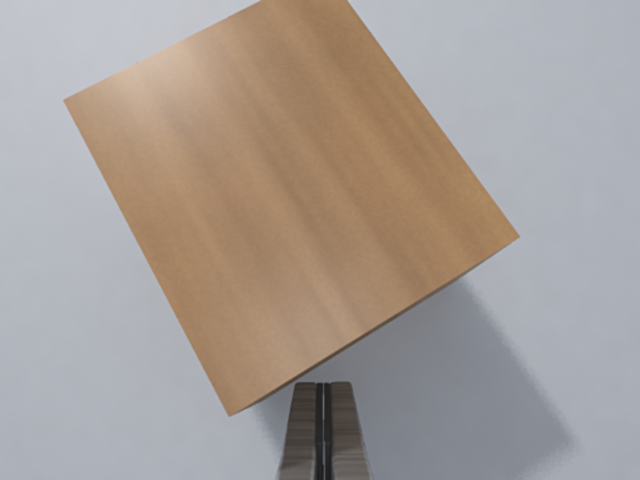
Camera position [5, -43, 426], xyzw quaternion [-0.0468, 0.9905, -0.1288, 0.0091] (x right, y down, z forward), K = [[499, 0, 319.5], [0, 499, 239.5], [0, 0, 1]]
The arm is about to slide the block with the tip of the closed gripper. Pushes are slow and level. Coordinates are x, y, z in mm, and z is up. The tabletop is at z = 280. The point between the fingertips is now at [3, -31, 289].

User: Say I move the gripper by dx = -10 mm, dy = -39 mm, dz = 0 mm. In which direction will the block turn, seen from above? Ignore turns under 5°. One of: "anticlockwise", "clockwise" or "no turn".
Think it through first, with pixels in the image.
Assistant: The push goes from [323, 419] to [370, 274].
In the image, it goes mostly up.
The center of mass is at [290, 206]. Projected to the push's height, it's at [294, 225].
The push's line passes right of the center of mass.
Pushing up, right of the center of mass, turns it counterclockwise.
Answer: anticlockwise

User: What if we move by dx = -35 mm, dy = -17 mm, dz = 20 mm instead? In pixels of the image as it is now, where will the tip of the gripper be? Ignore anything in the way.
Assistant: [482, 362]
